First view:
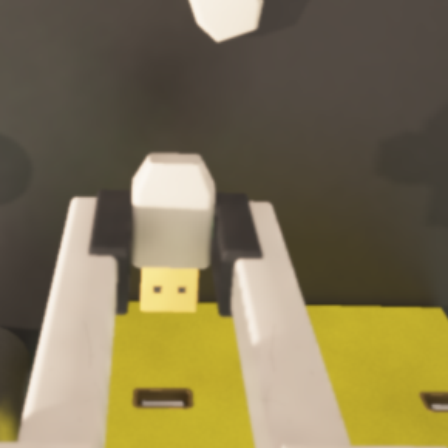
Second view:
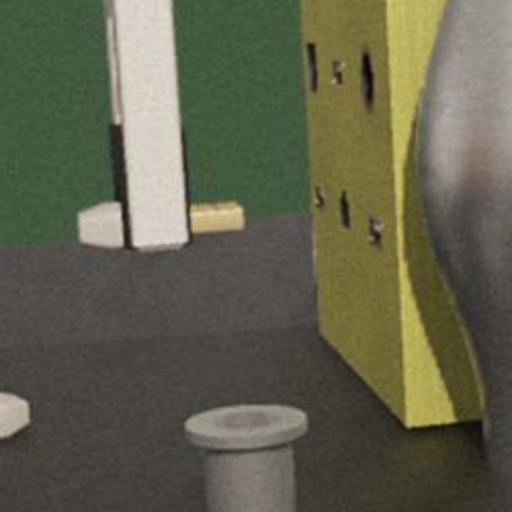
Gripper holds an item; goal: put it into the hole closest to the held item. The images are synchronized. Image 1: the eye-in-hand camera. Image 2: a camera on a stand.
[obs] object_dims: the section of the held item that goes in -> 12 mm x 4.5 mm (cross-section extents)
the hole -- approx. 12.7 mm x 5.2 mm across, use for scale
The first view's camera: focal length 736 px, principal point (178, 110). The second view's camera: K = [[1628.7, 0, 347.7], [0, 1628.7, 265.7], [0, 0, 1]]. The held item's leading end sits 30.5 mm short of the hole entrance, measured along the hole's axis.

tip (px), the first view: (168, 306)
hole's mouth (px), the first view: (162, 398)
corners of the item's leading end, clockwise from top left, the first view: (141, 299), (195, 300), (196, 312), (140, 311)
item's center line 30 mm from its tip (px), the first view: (173, 182)
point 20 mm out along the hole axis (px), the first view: (166, 328)
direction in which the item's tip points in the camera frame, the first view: [-0.04, 0.94, 0.34]
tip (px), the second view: (239, 215)
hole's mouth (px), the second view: (375, 232)
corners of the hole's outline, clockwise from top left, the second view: (368, 217), (380, 224), (381, 248), (370, 240)
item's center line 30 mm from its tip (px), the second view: (104, 226)
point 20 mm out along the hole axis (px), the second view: (288, 239)
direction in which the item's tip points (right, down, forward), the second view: [0.98, -0.08, 0.19]
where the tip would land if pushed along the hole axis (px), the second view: (373, 205)
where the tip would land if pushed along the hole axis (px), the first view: (163, 417)
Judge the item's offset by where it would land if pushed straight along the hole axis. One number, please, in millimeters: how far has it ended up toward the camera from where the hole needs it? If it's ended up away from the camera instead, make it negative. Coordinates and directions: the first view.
+6.3 mm
